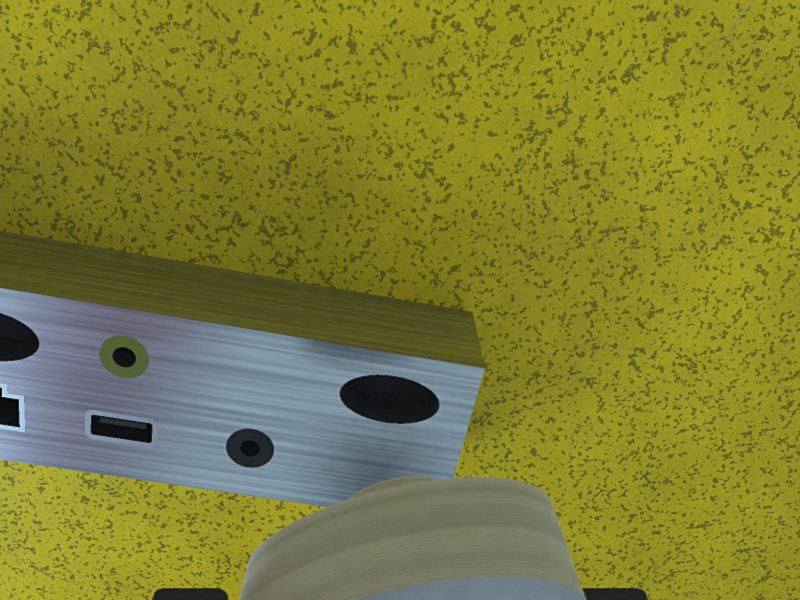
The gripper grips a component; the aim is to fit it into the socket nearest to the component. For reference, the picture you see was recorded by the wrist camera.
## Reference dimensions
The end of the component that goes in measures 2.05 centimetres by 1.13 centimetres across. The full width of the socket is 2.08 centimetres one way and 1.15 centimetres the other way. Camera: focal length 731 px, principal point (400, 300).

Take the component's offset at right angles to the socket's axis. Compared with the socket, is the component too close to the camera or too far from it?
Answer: Too far
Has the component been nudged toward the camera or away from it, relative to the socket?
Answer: Away from it
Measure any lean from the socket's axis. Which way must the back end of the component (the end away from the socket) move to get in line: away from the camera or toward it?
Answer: Away from the camera
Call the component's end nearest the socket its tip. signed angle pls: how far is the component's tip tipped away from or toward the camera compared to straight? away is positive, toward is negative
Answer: +4°
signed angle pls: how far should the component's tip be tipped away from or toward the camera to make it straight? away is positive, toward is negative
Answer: -4°
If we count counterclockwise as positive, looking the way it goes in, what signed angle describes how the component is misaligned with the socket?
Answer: 26°
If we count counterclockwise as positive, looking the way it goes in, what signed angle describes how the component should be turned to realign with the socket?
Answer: -26°
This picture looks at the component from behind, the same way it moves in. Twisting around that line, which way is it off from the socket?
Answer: Counterclockwise.
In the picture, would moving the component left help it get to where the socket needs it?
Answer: Yes
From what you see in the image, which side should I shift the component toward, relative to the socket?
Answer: The left
